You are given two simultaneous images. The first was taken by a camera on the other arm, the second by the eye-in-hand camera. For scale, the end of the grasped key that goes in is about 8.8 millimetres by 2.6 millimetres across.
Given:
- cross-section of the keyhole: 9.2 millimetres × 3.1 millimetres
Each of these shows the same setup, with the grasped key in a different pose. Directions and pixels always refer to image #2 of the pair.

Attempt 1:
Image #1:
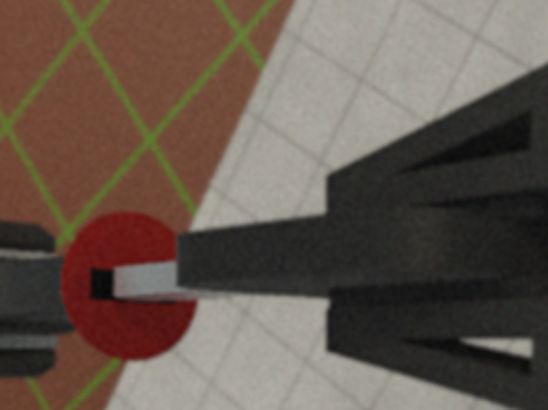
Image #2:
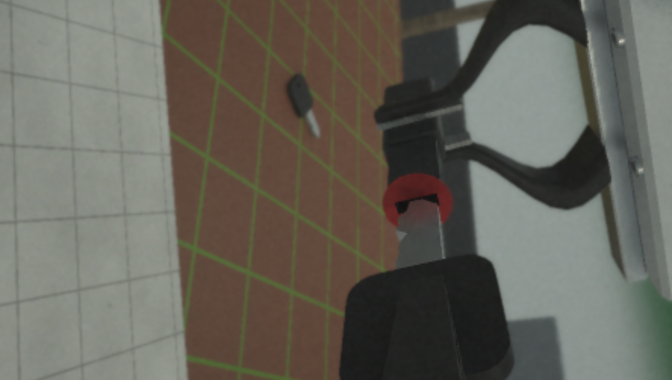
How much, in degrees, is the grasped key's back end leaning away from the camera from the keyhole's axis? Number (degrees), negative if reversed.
0.0
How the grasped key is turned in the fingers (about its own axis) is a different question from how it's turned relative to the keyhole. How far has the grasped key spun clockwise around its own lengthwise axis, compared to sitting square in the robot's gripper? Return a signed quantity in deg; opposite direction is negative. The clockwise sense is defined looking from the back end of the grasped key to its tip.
0.0
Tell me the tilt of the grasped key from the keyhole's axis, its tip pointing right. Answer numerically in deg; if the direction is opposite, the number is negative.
0.0
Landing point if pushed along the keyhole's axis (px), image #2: [417, 203]

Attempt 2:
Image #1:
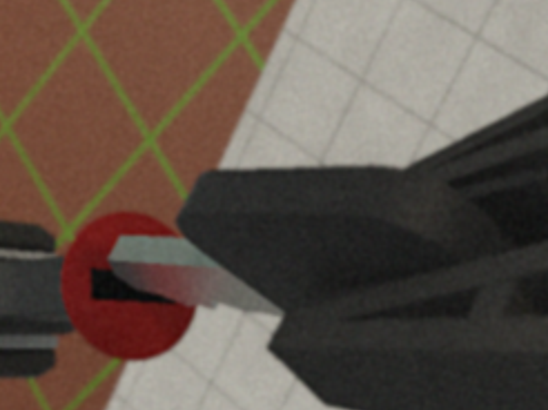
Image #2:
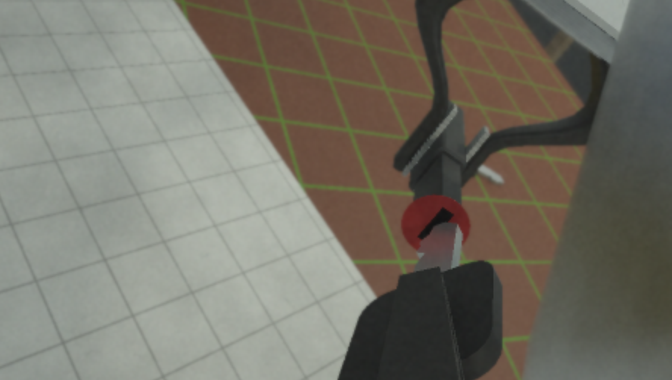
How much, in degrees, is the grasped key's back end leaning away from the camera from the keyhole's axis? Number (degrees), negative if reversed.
-3.6
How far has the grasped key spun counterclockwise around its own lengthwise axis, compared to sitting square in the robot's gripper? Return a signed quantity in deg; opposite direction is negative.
+13.2
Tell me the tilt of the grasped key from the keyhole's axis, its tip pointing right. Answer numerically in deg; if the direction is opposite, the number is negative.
+4.6
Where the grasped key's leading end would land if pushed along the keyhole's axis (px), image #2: [442, 228]
